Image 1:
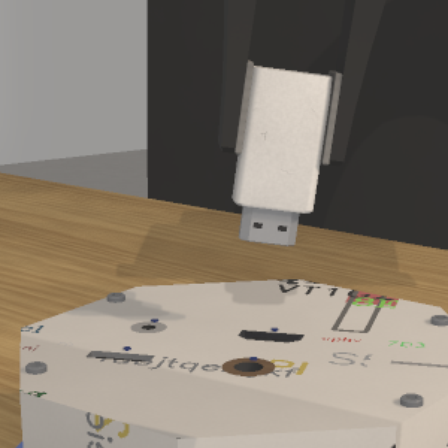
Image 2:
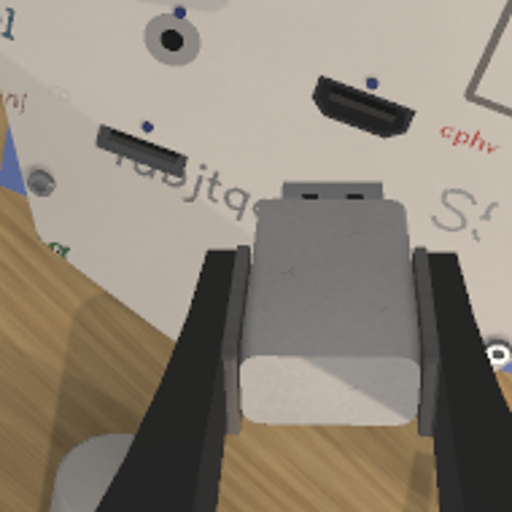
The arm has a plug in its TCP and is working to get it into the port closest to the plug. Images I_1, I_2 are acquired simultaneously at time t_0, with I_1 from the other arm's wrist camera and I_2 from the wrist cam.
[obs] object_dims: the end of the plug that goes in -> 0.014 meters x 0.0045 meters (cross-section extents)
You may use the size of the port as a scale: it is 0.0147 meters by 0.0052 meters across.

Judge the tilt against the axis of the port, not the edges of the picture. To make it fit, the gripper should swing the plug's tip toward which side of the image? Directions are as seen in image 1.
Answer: Right
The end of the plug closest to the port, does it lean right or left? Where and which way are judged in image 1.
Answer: It leans left.
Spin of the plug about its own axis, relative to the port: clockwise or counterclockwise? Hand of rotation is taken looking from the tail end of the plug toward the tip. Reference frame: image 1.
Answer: counterclockwise
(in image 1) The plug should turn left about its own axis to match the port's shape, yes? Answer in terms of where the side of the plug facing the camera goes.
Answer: yes
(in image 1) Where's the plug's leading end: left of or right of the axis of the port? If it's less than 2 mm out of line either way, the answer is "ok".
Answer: ok
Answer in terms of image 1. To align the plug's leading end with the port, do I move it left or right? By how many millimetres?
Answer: right, 0.9 mm
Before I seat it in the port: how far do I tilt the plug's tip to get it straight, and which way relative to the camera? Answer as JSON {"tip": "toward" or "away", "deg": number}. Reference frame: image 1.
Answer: {"tip": "away", "deg": 5}
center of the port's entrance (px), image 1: [270, 336]
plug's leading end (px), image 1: [266, 242]
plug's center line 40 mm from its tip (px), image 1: [290, 80]
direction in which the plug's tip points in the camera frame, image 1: [-0.13, 0.96, 0.24]
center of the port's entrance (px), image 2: [361, 110]
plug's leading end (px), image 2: [332, 194]
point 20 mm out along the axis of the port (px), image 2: [343, 178]
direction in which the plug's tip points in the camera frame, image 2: [0.03, -0.45, 0.89]
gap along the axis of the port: 24.8 mm
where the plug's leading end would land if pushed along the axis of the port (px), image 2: [355, 107]
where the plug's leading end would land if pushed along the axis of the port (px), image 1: [266, 336]
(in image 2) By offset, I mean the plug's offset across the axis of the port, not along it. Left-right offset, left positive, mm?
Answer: 0.9 mm
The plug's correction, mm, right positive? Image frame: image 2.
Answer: 0.9 mm
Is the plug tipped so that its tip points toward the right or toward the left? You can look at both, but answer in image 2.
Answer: Its tip points toward the left.
